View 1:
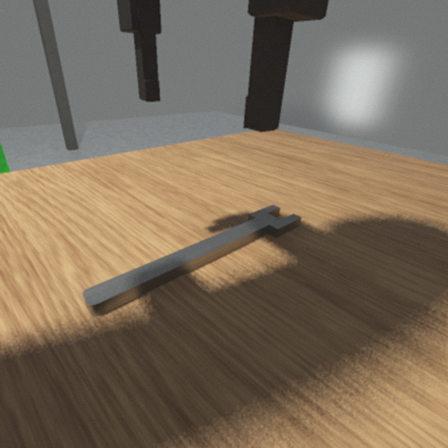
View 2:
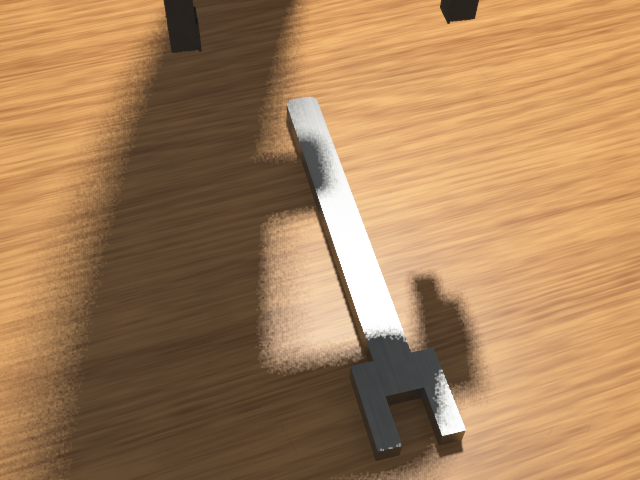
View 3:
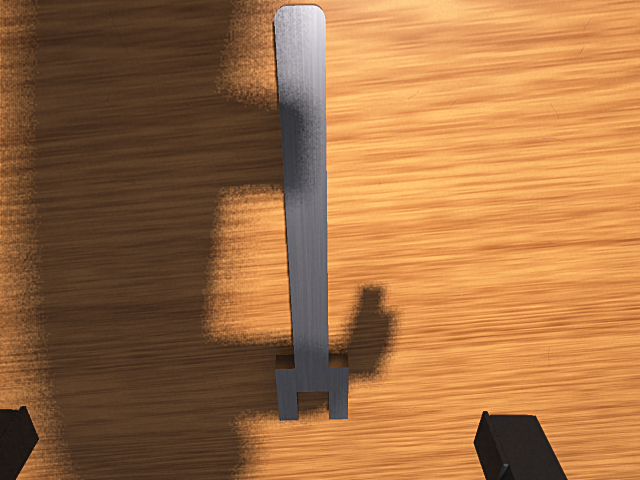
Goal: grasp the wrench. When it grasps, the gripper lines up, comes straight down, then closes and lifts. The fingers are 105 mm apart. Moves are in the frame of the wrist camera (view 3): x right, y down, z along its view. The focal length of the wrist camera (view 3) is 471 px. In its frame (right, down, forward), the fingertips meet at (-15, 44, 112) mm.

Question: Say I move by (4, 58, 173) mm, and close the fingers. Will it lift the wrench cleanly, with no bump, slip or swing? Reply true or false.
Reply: false
